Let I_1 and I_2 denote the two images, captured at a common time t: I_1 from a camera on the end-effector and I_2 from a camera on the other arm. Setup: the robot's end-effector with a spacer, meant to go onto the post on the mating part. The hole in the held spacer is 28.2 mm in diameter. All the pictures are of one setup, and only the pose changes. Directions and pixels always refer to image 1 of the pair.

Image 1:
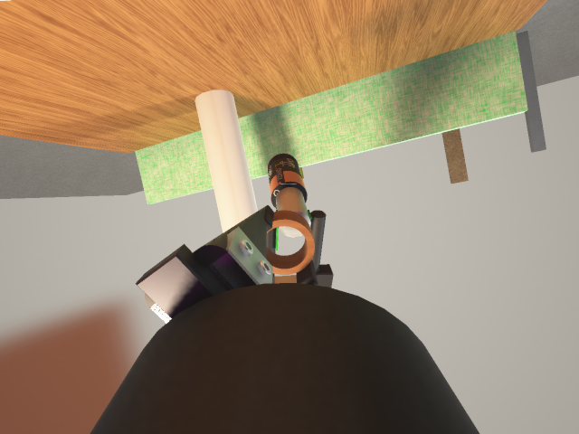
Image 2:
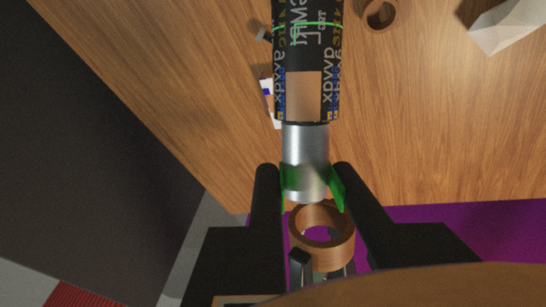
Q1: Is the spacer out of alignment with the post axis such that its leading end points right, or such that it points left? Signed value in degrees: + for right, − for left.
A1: 3
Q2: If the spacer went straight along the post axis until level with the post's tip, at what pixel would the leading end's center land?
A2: [282, 222]

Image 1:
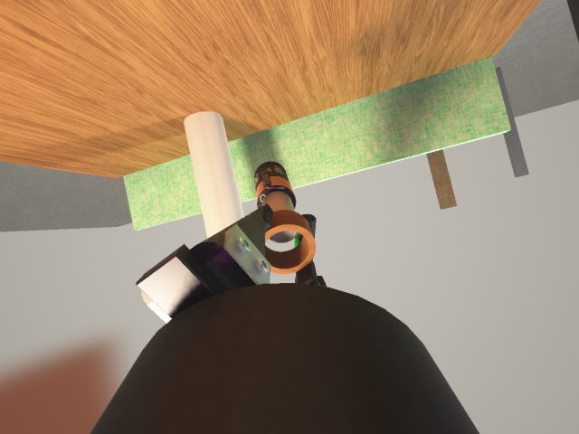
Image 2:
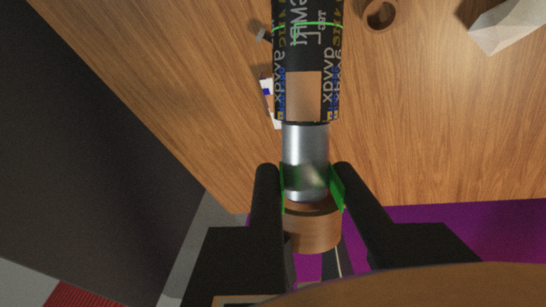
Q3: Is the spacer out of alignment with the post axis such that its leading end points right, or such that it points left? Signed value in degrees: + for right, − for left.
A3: 0
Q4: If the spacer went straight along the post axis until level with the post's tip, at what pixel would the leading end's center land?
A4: [282, 234]

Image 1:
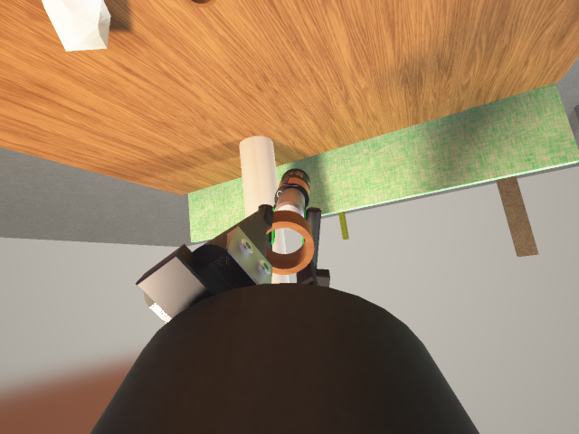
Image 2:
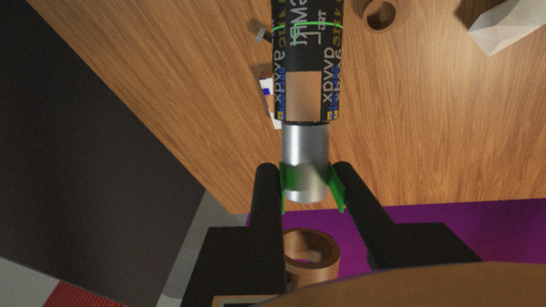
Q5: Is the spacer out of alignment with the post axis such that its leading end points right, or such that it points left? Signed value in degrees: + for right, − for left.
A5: -4
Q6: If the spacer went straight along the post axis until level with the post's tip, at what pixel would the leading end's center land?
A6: [287, 219]

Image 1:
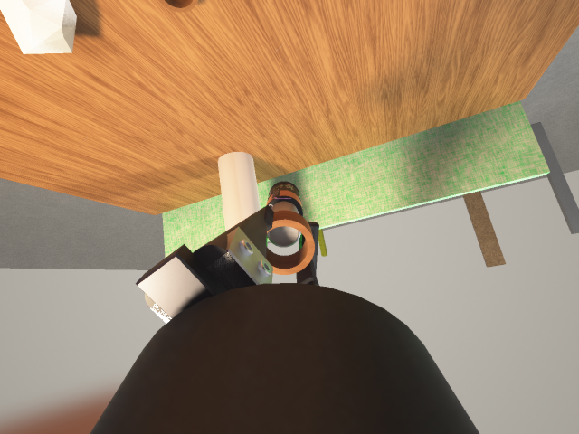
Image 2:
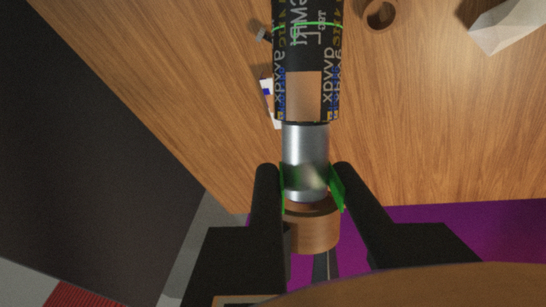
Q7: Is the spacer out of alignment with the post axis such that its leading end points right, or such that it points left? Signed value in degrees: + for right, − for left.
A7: 0
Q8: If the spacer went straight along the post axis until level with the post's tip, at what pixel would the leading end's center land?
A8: [284, 235]

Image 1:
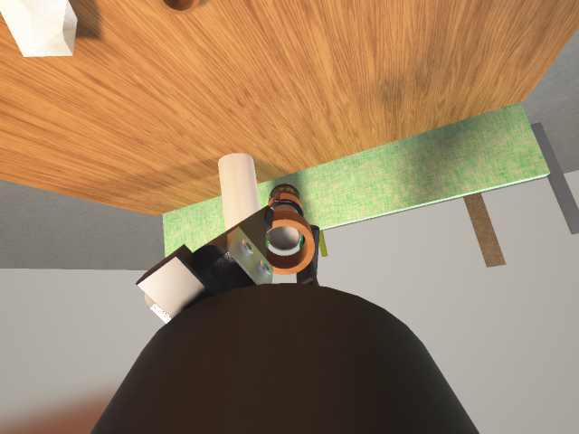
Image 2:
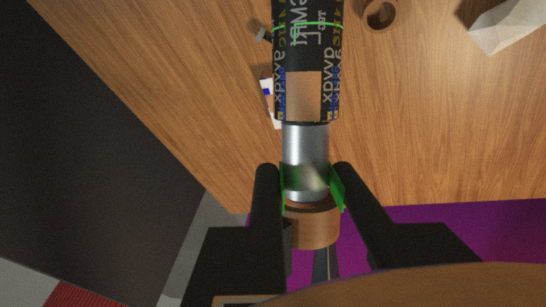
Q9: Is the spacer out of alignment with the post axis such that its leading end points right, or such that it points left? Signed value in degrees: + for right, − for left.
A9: 0
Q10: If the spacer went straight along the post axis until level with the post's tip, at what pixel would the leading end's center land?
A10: [284, 236]
